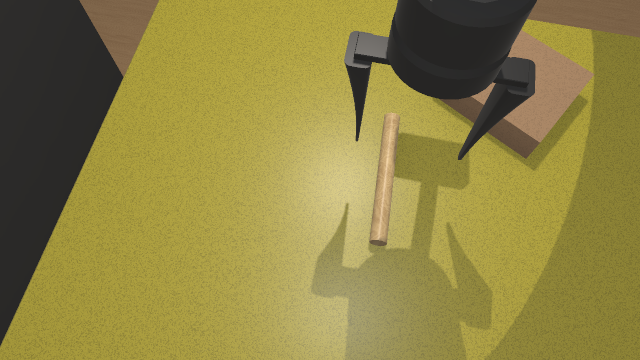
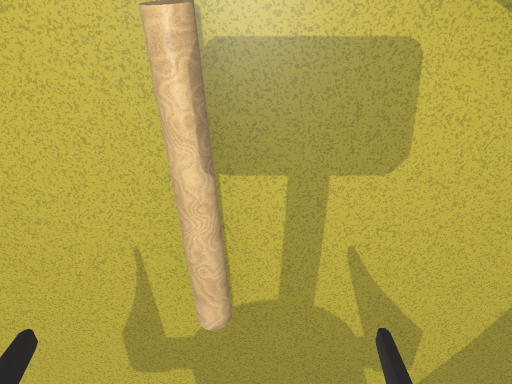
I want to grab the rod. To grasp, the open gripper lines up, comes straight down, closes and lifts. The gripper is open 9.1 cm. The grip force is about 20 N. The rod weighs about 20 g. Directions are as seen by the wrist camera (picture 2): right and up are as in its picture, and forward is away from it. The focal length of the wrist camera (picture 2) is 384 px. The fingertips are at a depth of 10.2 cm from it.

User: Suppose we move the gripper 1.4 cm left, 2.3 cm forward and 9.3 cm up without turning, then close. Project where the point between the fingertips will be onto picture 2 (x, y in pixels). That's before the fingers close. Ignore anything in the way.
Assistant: [173, 24]

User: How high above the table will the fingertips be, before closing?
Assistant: 0.8 cm

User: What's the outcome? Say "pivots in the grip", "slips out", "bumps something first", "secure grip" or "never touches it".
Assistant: secure grip

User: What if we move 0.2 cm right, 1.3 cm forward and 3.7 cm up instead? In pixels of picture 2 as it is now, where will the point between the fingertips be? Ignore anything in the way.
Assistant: [218, 197]

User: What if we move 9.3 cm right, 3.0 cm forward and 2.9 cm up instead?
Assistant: [487, 218]

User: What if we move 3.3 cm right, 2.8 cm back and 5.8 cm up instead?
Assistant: [356, 90]

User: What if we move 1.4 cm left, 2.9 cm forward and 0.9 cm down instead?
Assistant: [175, 328]

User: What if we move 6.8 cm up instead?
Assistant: [205, 82]

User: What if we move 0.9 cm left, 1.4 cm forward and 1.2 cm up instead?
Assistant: [182, 279]

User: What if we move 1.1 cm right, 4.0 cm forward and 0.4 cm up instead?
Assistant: [248, 283]

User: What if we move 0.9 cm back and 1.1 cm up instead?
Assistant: [200, 302]
